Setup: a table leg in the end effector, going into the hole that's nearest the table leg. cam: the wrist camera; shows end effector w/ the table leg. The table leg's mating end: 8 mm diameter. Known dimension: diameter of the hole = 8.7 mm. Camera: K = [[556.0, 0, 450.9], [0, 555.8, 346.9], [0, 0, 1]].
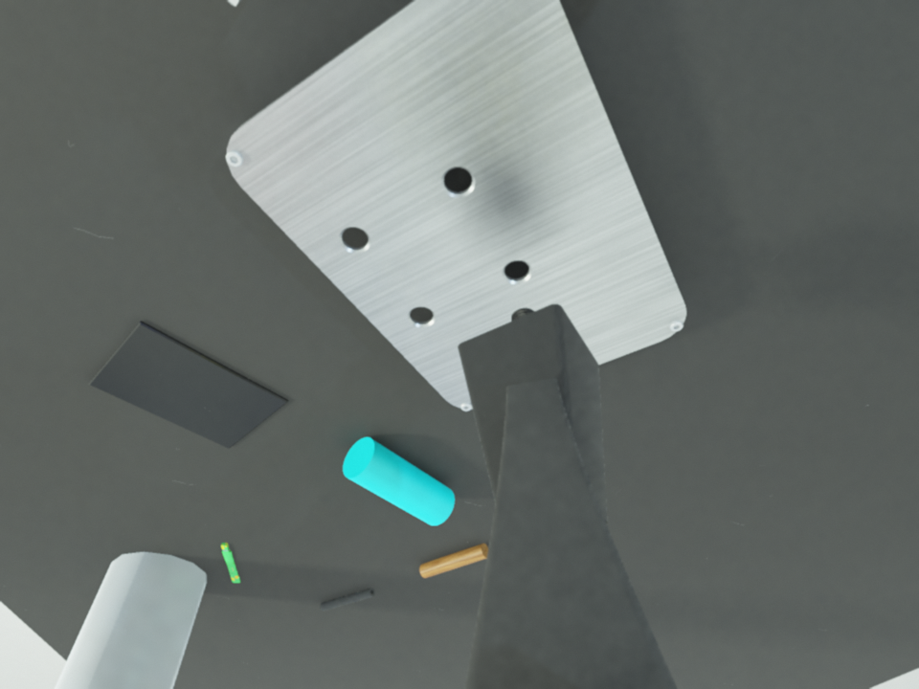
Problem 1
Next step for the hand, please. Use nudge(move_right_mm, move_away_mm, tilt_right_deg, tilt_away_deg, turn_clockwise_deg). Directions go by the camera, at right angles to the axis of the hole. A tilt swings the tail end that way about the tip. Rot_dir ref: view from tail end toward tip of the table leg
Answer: nudge(-0.1, 3.0, 0, -3, 0)
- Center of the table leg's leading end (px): (523,316)
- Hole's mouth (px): (517,272)
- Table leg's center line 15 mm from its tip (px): (529,353)
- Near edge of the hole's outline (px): (515,262)
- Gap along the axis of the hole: 25.8 mm
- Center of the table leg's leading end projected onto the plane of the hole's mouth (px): (516,265)
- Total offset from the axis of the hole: 3.0 mm
